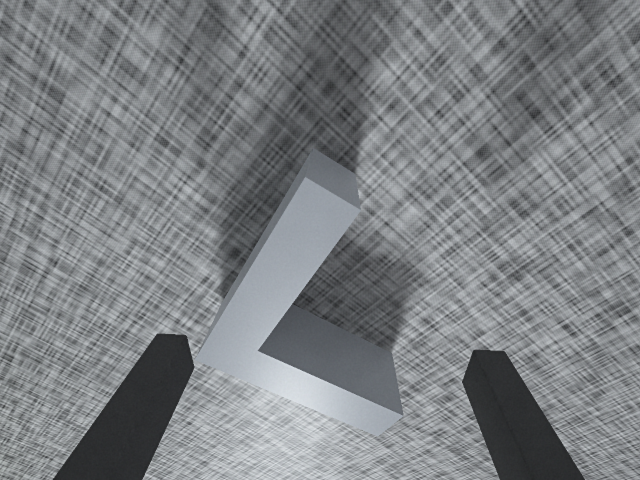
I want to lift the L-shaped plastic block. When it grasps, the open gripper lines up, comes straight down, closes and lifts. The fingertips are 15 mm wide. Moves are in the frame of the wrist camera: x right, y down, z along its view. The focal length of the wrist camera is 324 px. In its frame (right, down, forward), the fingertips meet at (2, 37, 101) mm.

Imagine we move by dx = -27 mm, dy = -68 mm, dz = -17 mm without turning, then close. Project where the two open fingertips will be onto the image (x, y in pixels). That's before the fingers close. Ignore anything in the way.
(62, 114) and (393, 123)

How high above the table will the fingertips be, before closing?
22 mm

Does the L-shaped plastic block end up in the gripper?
No.
